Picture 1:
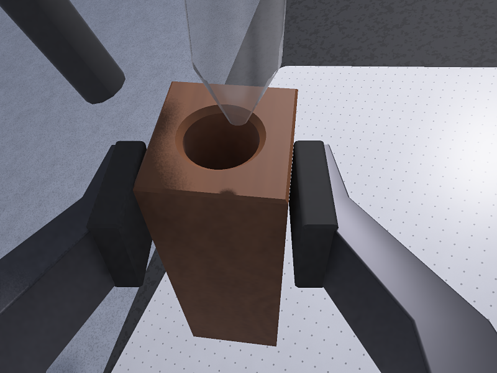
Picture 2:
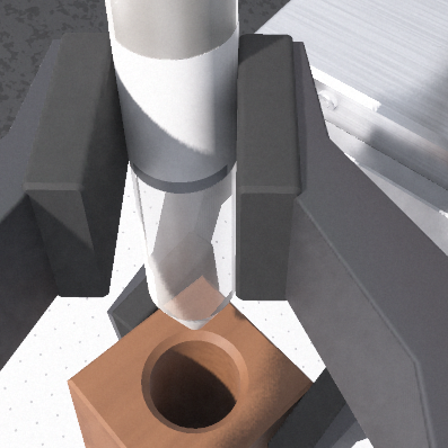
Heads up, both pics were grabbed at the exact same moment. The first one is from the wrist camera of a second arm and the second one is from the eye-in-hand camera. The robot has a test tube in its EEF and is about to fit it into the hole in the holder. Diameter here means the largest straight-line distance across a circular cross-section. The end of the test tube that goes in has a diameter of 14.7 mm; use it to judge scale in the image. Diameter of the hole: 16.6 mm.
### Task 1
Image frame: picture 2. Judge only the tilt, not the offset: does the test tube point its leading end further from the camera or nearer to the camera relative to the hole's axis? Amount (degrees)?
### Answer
Nearer, 0.4 degrees
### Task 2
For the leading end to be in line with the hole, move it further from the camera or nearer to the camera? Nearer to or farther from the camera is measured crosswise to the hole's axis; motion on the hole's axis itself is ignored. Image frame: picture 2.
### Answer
Nearer
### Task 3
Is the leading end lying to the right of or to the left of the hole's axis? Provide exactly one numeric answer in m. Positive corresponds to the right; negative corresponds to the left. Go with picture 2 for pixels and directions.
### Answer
0.0001
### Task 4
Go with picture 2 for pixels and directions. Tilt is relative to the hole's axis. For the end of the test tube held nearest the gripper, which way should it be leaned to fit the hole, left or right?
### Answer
right
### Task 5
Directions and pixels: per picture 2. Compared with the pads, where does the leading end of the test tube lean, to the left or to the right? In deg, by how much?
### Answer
0.0 degrees
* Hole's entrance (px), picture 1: [220, 135]
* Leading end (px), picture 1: [238, 118]
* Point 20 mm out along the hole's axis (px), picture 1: [211, 55]
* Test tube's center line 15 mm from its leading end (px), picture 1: [236, 48]
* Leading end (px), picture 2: [195, 320]
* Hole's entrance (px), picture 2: [195, 379]
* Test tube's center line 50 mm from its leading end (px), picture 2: [181, 128]
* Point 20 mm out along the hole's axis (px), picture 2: [194, 324]
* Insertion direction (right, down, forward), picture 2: [-0.02, 0.70, 0.72]
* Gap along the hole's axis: 0.0094 m
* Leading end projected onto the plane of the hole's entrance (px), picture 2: [195, 345]
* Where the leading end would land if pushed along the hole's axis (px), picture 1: [240, 152]
